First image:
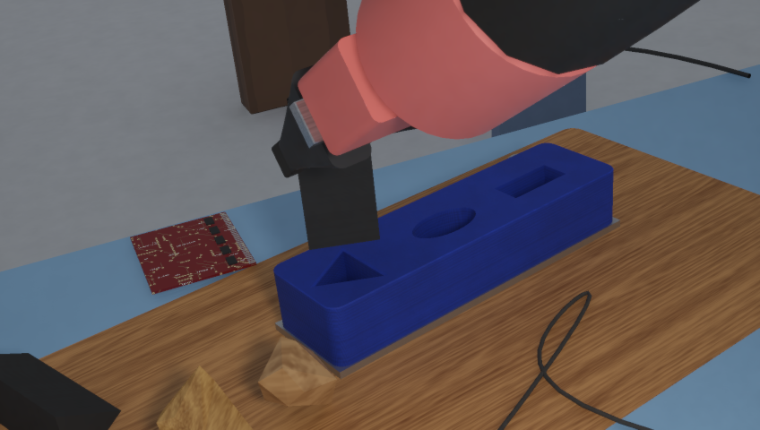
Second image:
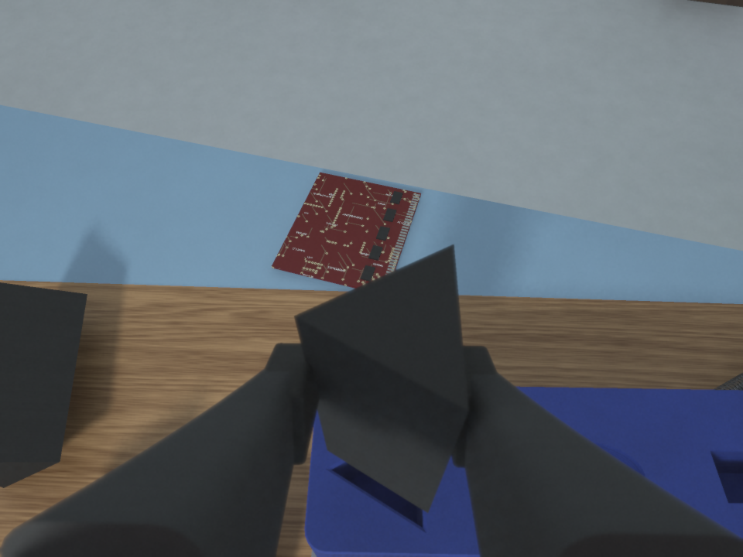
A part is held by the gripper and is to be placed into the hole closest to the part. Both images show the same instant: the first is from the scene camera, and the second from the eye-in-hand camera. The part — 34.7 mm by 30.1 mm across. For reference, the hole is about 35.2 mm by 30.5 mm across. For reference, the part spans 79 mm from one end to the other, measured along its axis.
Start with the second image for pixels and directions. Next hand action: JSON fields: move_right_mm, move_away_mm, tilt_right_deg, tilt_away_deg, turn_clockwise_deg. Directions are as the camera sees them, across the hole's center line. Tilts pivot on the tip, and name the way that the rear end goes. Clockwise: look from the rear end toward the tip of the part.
{"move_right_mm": 0.0, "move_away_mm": 0.0, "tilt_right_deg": 0, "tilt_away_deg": 0, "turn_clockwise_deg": 0}
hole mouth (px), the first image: [347, 269]
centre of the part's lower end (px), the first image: [342, 234]
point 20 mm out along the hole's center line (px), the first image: [342, 235]
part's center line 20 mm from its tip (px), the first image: [338, 198]
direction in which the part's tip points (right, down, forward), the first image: [0.10, 0.87, 0.48]
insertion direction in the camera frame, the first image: [0.10, 0.87, 0.48]
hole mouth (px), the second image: [391, 470]
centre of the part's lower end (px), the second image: [392, 451]
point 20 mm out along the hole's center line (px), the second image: [392, 451]
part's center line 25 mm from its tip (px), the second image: [395, 422]
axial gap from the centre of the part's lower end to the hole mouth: 20 mm
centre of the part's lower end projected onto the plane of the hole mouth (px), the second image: [391, 470]
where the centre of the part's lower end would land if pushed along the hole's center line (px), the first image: [347, 269]
